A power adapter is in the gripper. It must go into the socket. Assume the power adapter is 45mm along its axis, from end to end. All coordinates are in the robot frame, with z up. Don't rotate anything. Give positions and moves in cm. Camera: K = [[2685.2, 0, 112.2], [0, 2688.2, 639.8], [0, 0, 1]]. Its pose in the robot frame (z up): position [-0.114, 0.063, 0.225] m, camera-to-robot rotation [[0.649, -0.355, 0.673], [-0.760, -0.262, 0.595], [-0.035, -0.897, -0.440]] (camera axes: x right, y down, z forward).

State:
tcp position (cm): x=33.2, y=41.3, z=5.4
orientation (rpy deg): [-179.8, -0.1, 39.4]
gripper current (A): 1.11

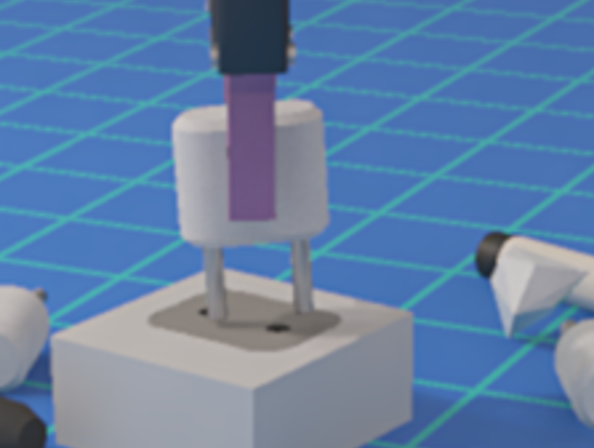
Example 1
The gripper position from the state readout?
x=33.2, y=41.3, z=5.4
